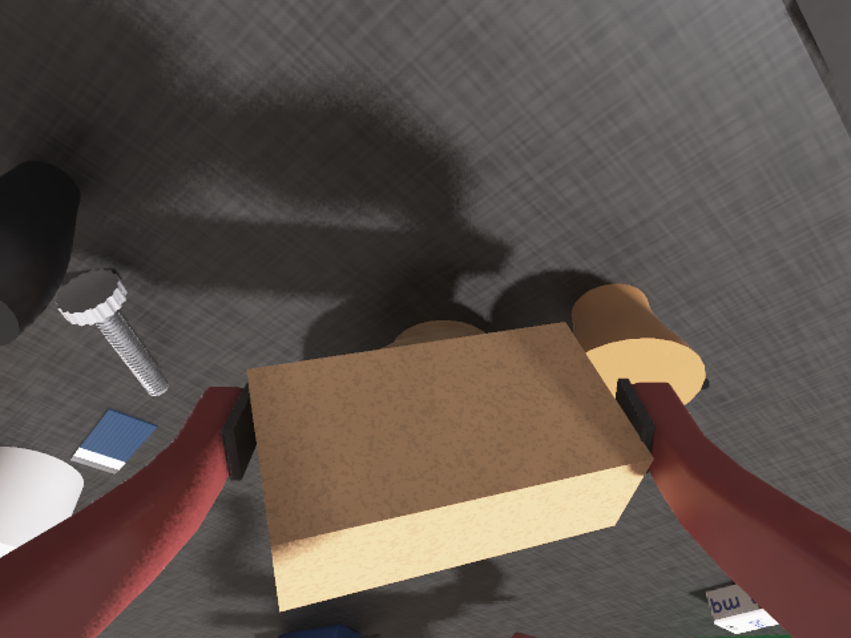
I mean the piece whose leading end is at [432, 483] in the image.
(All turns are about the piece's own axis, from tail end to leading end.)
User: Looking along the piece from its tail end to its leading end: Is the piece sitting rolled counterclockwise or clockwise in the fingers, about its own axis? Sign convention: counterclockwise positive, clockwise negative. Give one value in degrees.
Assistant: 17
